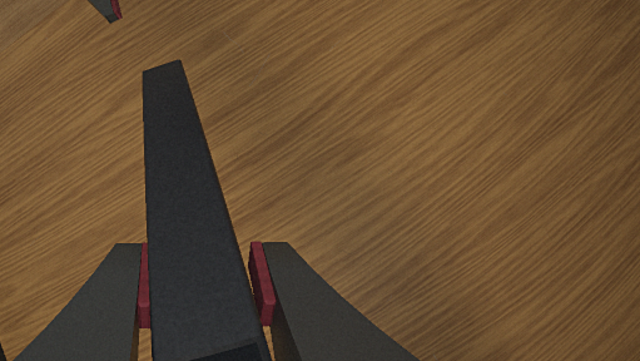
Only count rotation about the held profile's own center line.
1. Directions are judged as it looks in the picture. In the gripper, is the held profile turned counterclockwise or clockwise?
Counterclockwise
